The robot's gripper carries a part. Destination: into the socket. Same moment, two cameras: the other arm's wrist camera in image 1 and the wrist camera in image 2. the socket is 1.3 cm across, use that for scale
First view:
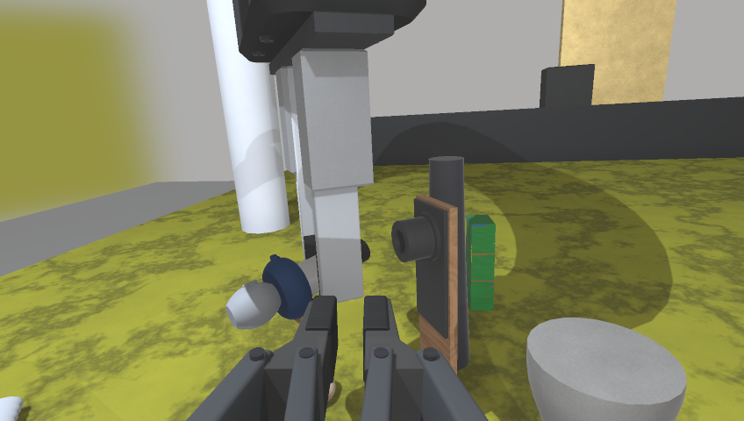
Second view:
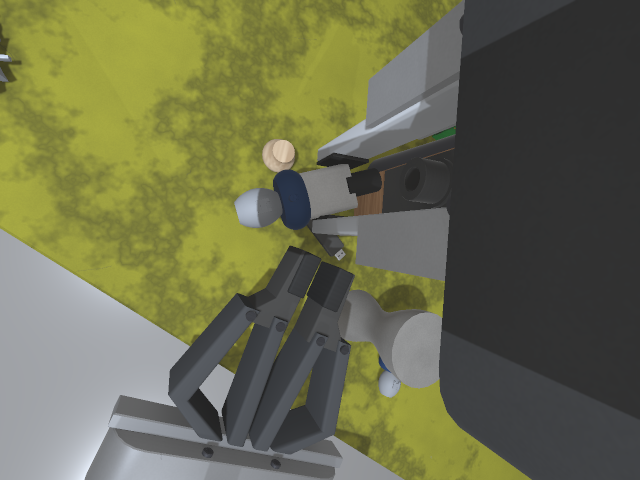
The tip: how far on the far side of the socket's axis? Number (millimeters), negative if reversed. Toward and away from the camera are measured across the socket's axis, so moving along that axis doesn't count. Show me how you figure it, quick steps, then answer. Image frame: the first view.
The first view: tip at [363, 249], socket at [399, 241]
The second view: tip at [376, 179], socket at [411, 179]
Let g be the gap along the axis, d the offset away from the first view's camera, and s the offset downward in the first view
s ≈ 0.2 mm
In the first view it looks 19.4 mm out along the axis: 0.92 g + 0.39 d = 19.4
In the second view it looks 3.2 mm across the axis (down is positive): -0.81 d + 0.59 s = 3.2
Solving: g = 22.7 mm, d = -3.8 mm
So: -3.8
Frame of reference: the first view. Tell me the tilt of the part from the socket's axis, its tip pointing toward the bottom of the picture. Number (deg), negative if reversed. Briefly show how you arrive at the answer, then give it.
Tip at [363, 249]
50 mm back along its center line: [277, 293]
If it were straight, that would be at [264, 267]
The difference has a component of 26.4 px toward the bottom of the picture
At about 2.19 px/mm, that's 26.4 / 2.19 = 12.1 mm
Its rear end leans asin(12.1 / 50) = 14° that way, so its tip points toward the top of the picture
So: -14
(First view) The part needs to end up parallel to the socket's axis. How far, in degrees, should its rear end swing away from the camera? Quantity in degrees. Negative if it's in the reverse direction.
15
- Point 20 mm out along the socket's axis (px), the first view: [365, 248]
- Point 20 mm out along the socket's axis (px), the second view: [380, 173]
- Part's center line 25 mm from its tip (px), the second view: [330, 190]
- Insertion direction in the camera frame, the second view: [0.93, 0.07, 0.37]
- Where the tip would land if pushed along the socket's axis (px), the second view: [412, 185]
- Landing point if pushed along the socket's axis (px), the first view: [402, 241]
